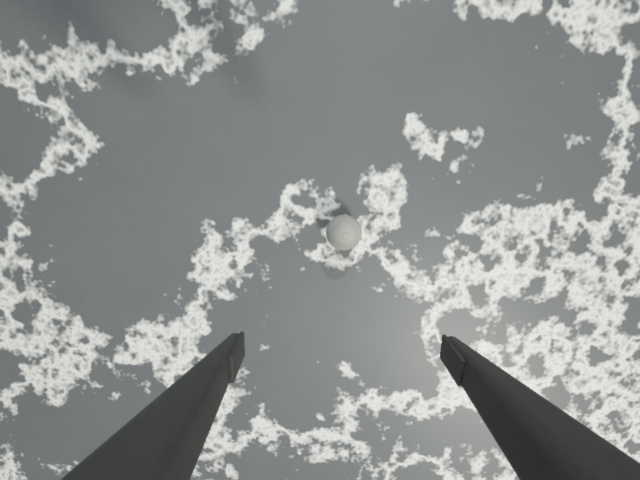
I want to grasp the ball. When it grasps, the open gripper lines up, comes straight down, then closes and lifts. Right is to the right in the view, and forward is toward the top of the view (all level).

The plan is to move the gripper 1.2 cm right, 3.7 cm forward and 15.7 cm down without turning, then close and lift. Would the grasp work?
No.

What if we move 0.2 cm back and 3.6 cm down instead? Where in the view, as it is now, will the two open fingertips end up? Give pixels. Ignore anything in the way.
(261, 308) and (413, 310)

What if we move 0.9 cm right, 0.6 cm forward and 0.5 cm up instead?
(266, 336) and (472, 339)

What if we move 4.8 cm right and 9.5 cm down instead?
(348, 268) and (460, 270)
